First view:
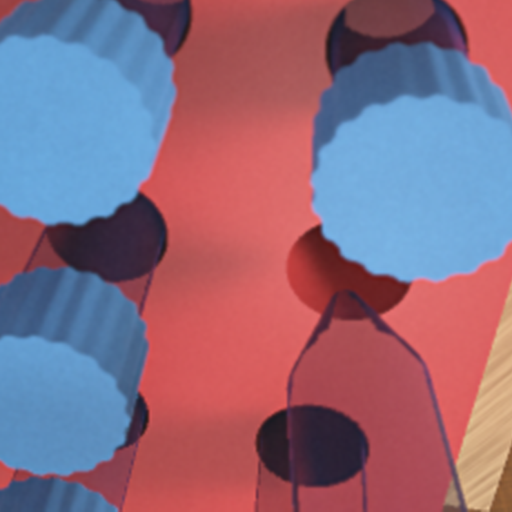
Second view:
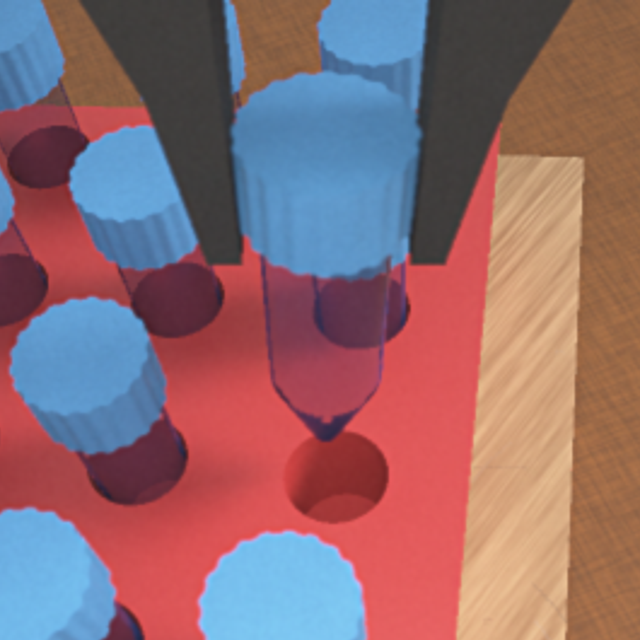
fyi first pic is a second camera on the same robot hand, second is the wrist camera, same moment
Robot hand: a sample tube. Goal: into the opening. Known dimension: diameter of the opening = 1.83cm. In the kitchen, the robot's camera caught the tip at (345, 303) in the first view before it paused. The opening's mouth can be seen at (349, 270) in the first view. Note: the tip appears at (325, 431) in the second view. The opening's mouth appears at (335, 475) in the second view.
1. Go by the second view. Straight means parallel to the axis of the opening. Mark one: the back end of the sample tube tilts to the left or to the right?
right
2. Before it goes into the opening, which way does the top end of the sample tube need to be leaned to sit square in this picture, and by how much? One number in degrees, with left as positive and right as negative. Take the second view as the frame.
5°
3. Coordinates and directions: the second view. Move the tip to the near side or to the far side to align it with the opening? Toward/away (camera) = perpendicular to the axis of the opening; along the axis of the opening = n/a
Near side
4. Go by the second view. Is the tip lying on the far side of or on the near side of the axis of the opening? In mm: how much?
Far side, 3.0 mm
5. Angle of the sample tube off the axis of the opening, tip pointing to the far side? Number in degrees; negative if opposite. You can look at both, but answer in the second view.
-4
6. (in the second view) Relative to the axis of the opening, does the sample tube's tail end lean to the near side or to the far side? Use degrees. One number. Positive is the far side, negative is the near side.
4
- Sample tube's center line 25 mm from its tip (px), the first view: (371, 467)
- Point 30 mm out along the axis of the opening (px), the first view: (356, 461)
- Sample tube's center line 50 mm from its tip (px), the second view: (325, 162)
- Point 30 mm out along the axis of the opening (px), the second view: (319, 370)
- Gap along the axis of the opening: 9.5 mm
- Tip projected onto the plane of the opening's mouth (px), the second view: (330, 461)
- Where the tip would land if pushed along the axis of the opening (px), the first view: (343, 254)
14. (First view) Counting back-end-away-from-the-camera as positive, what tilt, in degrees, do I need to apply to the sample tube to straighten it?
4 degrees
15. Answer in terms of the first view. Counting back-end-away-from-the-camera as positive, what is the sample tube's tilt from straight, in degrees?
-4 degrees
